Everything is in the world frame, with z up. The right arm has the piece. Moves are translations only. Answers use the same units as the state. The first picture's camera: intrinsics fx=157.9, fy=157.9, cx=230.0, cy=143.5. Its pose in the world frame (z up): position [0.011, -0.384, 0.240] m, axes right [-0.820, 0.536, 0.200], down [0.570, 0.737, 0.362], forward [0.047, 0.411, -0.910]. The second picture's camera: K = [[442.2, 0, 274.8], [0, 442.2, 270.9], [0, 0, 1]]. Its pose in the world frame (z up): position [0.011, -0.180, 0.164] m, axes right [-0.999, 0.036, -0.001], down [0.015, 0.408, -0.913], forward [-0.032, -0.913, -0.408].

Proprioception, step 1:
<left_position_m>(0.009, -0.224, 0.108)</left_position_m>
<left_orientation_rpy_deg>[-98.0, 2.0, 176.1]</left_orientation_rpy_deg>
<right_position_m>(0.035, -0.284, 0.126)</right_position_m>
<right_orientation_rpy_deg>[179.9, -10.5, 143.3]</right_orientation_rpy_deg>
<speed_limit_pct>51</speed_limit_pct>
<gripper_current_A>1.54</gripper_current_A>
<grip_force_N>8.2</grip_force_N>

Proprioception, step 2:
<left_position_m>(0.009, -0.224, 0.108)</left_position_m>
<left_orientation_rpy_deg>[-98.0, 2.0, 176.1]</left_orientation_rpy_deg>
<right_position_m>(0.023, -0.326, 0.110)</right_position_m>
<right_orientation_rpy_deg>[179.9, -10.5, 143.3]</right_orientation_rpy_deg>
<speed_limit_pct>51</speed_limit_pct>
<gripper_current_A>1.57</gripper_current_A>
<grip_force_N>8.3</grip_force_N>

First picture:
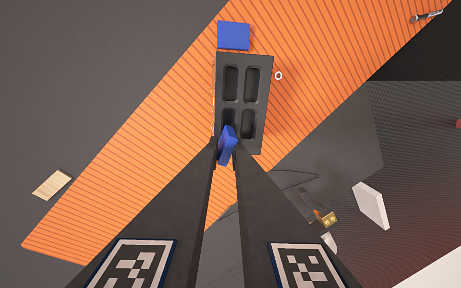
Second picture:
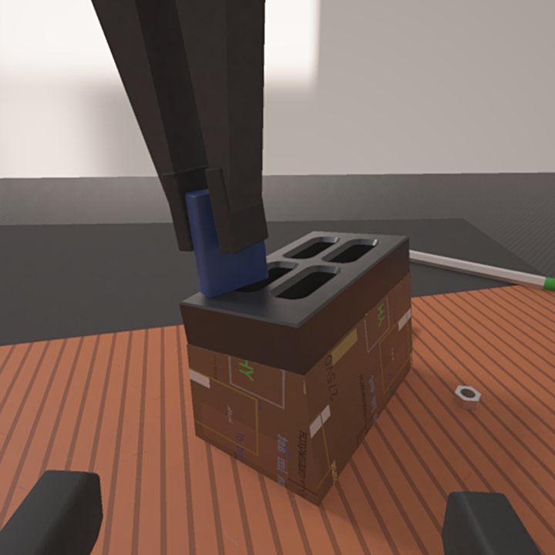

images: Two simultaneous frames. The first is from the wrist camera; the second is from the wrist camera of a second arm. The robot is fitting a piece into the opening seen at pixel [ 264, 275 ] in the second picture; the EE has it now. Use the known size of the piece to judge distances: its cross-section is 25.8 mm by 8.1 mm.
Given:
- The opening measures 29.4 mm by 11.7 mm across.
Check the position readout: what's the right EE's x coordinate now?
0.023 m

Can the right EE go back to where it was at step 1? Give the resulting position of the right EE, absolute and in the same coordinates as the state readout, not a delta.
(0.035, -0.284, 0.126)

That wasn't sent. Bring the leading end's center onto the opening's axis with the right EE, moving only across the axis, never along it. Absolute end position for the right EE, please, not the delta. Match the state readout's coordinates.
(0.012, -0.334, 0.111)

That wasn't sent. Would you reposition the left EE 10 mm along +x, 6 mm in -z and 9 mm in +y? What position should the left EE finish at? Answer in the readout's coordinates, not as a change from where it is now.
(0.019, -0.215, 0.102)
